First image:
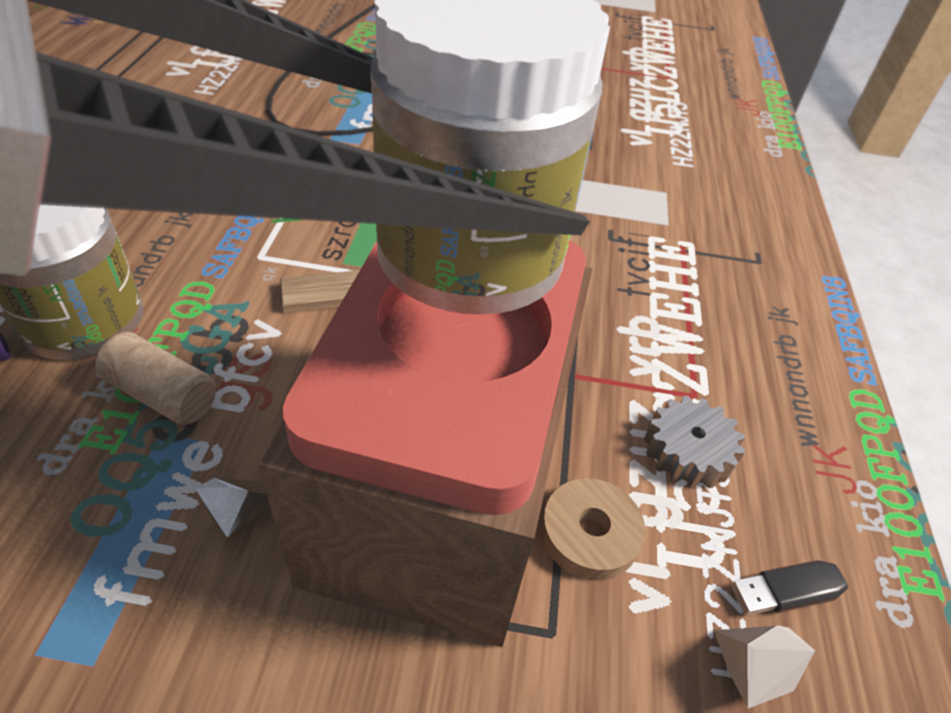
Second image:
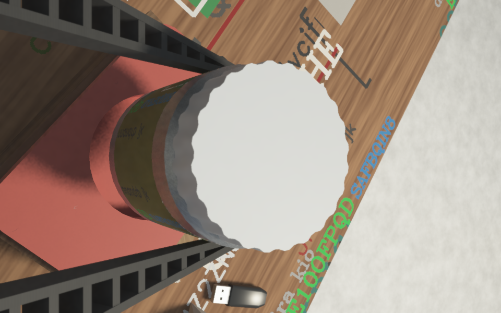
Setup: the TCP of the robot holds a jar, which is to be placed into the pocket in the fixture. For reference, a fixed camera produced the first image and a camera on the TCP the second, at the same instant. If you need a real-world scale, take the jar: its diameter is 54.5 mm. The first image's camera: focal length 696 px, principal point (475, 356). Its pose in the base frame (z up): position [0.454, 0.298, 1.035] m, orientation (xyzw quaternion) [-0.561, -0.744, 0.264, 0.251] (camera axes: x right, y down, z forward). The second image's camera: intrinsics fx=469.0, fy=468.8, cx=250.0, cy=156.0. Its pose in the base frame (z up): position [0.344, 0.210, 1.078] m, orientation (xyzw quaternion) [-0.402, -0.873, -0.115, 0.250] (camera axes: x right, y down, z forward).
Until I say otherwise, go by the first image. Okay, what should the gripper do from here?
It's lined up and straight, so slide it straight in.
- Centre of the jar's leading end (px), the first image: (470, 254)
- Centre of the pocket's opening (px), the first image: (465, 315)
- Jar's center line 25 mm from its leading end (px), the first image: (477, 182)
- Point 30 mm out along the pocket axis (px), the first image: (472, 241)
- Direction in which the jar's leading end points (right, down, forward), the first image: [-0.08, 0.67, 0.74]
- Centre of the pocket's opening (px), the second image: (154, 157)
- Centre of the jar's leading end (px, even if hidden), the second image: (176, 156)
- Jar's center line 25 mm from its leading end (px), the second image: (204, 156)
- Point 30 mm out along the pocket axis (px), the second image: (182, 157)
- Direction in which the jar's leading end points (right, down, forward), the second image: [-0.53, 0.00, 0.85]
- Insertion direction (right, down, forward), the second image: [-0.53, 0.00, 0.85]
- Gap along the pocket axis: 24.7 mm
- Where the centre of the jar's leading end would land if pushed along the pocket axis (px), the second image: (154, 156)
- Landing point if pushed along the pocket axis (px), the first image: (465, 315)
